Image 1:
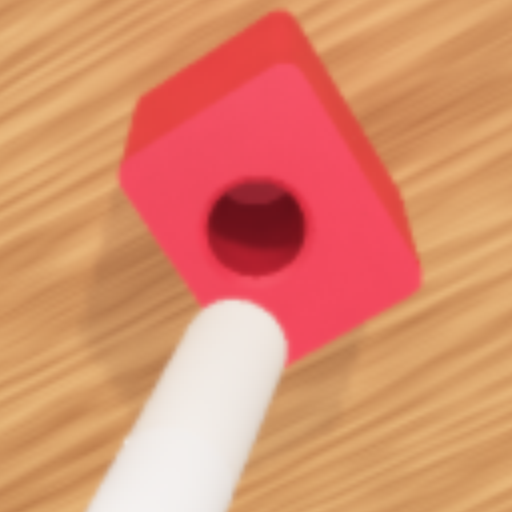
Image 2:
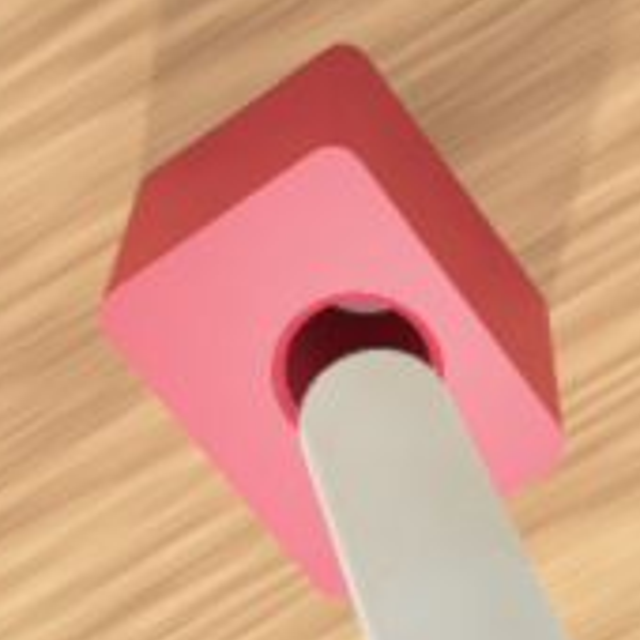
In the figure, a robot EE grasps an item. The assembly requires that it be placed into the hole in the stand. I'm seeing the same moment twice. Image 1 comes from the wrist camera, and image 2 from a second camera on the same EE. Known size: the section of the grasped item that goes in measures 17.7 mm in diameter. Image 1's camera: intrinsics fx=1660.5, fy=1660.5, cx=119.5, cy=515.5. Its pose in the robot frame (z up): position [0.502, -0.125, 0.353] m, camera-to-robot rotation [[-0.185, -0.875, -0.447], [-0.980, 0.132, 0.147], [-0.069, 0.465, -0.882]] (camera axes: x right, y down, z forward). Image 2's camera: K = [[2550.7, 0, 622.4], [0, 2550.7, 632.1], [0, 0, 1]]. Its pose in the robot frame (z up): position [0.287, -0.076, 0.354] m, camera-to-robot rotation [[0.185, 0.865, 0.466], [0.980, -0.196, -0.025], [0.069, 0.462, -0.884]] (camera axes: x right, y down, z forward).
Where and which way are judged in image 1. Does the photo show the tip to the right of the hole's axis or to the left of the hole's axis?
Left
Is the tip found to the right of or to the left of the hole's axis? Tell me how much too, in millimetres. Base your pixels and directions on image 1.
Left, 3 mm
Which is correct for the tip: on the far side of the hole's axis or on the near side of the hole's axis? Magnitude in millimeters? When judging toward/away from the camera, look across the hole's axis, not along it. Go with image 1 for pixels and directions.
Far side, 9 mm
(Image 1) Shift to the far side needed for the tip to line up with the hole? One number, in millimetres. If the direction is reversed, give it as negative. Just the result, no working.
-9
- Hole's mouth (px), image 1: [256, 232]
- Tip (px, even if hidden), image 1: [236, 346]
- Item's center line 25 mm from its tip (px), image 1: [209, 404]
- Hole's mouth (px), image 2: [358, 374]
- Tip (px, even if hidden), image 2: [375, 420]
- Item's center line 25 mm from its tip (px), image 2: [411, 509]
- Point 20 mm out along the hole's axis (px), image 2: [354, 436]
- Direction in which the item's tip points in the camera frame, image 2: [-0.24, -0.45, 0.86]
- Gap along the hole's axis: 36 mm
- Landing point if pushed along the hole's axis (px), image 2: [380, 309]
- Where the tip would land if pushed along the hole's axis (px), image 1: [237, 275]
